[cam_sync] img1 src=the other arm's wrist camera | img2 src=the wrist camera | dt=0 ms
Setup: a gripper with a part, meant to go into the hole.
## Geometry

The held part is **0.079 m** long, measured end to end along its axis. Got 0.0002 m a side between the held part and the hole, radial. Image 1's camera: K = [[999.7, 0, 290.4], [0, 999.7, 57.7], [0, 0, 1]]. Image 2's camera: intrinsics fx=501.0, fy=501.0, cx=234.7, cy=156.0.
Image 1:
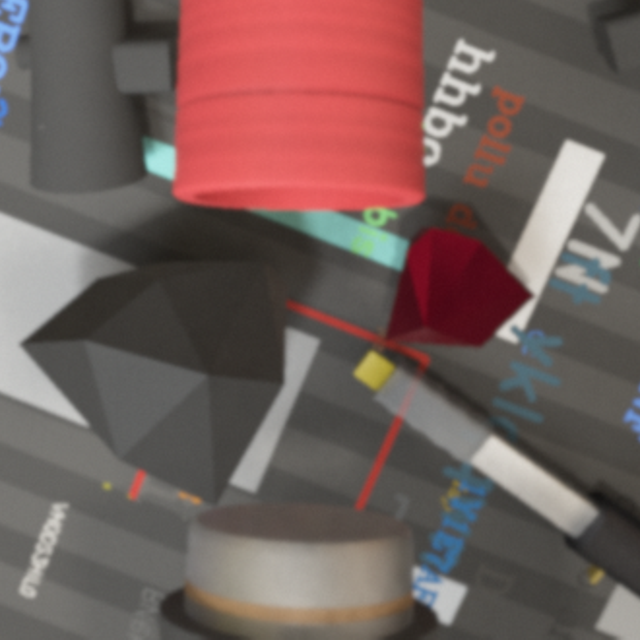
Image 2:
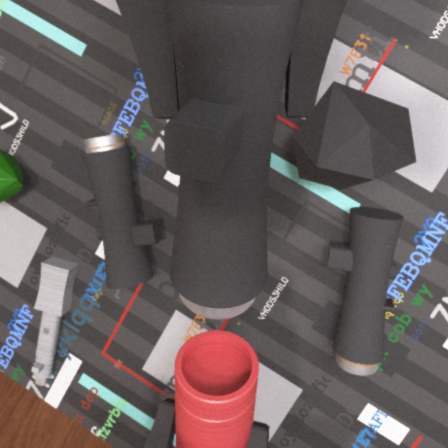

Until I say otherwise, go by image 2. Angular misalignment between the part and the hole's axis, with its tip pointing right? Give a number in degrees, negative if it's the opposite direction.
-1

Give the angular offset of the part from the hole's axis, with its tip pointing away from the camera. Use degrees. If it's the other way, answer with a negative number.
+2

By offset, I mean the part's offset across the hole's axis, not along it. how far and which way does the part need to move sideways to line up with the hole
1 mm right

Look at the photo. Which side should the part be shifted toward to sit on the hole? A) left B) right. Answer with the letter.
B
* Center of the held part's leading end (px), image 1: [301, 521]
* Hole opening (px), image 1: [298, 199]
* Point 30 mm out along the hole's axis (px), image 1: [293, 521]
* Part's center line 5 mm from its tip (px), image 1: [299, 580]
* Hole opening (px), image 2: [216, 363]
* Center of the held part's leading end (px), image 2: [217, 289]
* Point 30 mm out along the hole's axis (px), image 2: [220, 290]
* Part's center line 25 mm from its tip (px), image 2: [222, 217]
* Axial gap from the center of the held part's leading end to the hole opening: 30 mm
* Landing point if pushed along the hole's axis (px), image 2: [214, 363]
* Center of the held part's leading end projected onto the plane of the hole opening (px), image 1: [305, 199]

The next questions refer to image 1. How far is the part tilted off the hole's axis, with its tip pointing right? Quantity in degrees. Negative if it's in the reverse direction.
+1

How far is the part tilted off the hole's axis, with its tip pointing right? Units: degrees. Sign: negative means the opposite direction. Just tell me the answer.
+1
